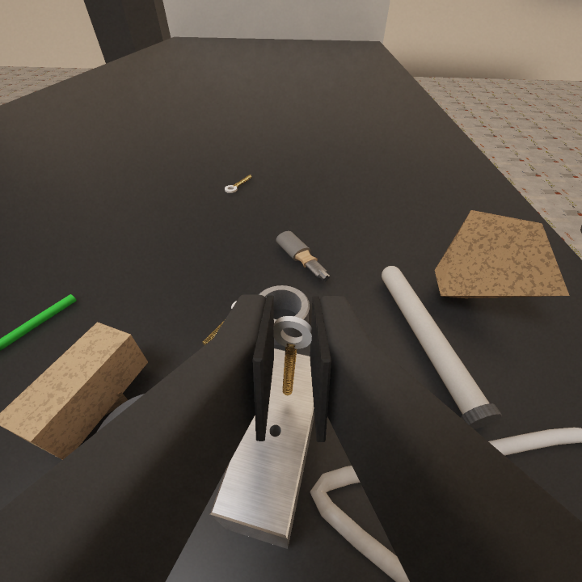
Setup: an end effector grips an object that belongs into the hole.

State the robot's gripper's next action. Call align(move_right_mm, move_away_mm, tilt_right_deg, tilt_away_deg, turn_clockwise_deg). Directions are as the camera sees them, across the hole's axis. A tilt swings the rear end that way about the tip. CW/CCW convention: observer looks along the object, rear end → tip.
align(-5.4, -11.3, -3, -4, 0)

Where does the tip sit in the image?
(287, 391)

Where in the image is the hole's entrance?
(275, 430)

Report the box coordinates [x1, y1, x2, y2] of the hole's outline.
[269, 424, 281, 436]

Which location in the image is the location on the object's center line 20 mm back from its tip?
(290, 360)

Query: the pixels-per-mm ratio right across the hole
2.6

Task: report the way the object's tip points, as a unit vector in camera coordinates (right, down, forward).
[-0.06, 0.75, 0.66]

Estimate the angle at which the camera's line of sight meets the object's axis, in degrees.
31

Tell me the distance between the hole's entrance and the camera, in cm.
12.9 cm

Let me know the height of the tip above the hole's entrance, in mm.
9

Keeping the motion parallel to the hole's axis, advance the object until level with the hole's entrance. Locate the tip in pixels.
(287, 401)
